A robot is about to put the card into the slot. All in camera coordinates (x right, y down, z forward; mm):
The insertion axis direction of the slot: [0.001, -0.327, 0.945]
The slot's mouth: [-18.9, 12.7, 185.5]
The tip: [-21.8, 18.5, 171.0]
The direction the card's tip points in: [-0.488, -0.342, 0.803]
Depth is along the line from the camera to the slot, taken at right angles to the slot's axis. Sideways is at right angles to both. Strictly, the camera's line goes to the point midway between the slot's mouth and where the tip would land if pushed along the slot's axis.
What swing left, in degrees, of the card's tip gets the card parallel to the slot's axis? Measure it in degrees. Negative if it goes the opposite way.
-29
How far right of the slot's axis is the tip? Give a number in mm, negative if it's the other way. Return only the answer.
-3
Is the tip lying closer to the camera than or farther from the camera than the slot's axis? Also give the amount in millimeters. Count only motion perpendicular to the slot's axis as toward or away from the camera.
Farther, 1 mm
